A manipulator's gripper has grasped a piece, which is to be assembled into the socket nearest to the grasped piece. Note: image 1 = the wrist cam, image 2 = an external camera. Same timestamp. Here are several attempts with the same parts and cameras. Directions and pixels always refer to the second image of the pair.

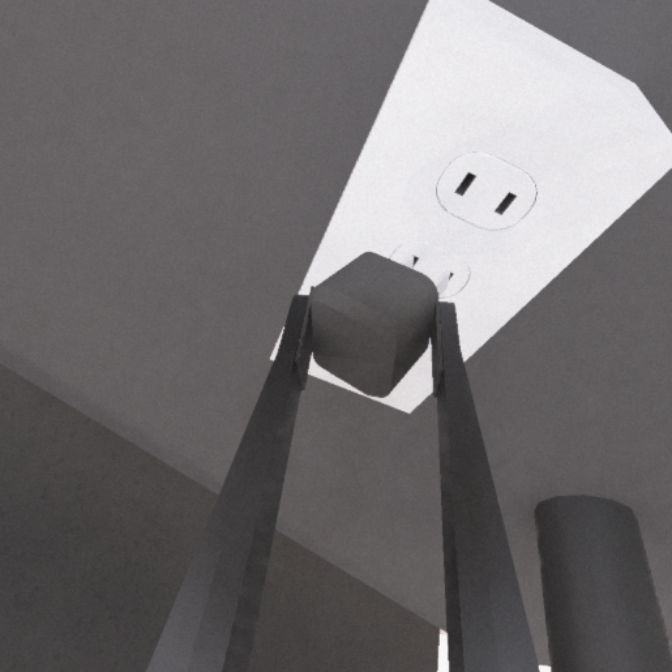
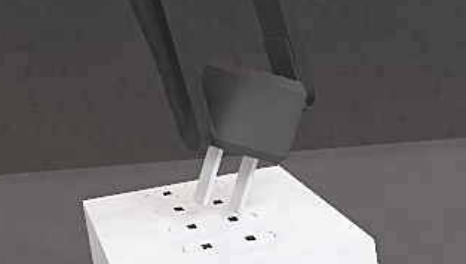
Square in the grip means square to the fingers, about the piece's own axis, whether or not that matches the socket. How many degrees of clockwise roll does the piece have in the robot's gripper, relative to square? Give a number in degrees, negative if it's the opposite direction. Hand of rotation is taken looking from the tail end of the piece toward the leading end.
3
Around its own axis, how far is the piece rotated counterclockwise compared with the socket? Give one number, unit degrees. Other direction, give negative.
22

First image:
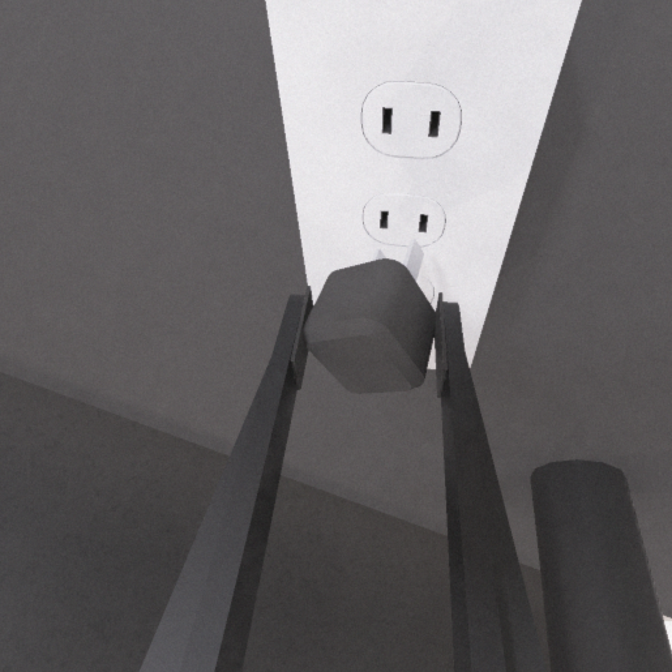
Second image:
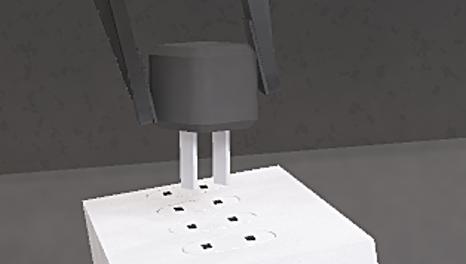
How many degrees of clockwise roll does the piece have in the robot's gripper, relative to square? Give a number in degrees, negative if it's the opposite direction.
-31
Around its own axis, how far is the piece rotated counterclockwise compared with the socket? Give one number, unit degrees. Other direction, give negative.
31

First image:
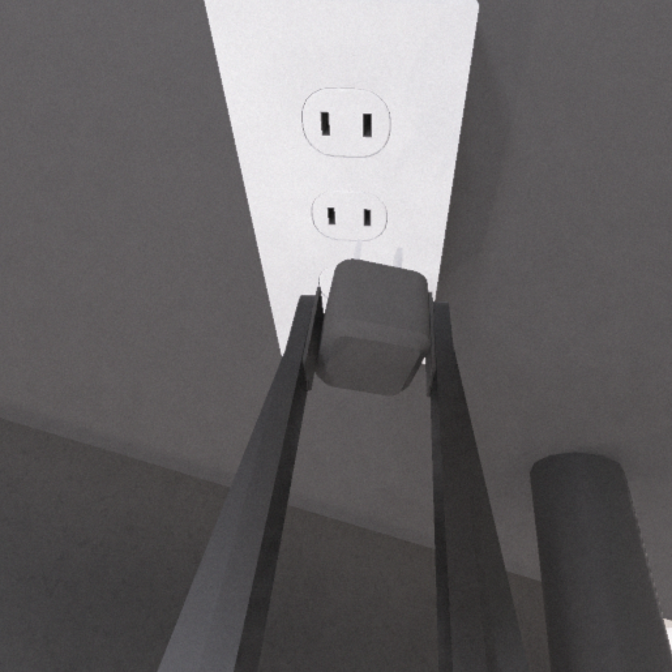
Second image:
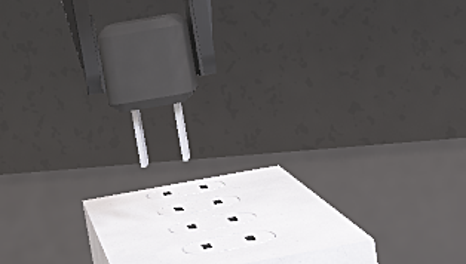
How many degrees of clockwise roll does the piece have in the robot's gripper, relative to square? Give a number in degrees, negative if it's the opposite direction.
13
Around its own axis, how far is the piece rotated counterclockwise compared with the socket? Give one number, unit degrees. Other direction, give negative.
-13
